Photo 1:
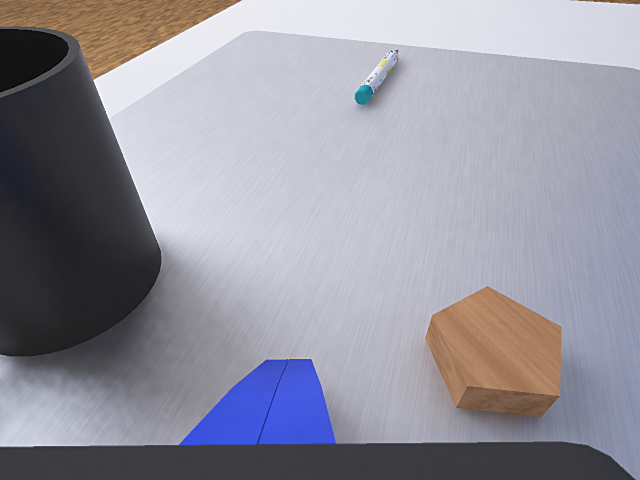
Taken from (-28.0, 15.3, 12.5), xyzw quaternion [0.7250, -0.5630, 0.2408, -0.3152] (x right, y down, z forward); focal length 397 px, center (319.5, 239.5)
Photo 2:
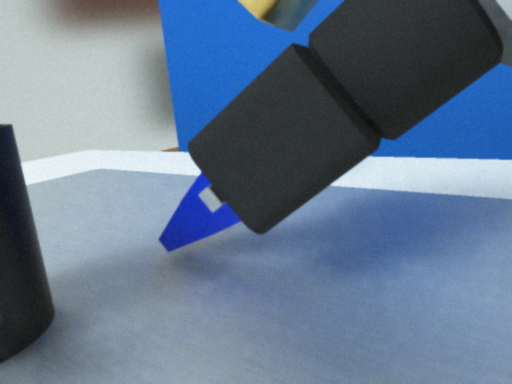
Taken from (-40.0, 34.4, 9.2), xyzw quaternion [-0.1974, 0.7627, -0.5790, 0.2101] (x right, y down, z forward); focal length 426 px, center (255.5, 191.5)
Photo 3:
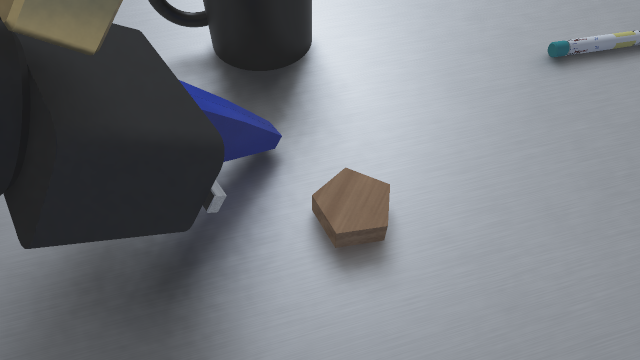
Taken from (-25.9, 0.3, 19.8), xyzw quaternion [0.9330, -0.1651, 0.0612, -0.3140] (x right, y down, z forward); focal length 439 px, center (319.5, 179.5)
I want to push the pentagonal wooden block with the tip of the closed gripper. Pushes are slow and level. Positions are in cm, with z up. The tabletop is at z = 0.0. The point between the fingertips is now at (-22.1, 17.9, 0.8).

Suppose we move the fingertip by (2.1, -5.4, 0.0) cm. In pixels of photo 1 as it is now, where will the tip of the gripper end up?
(464, 352)

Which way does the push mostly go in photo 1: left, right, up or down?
right

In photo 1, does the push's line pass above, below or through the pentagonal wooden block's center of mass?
Through it

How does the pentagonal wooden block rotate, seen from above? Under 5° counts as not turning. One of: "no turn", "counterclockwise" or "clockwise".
no turn
